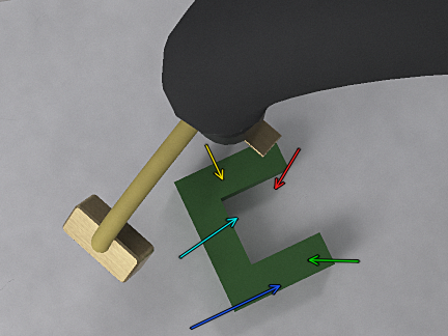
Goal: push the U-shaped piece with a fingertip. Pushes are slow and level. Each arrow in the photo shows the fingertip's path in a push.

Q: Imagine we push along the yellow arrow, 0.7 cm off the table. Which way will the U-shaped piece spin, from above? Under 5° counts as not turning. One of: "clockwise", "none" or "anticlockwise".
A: none

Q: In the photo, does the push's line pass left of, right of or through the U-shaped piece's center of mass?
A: Through it

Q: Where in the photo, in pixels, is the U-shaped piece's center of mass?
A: (245, 228)

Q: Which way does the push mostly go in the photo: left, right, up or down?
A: down

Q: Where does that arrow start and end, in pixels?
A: From (206, 145) to (222, 178)
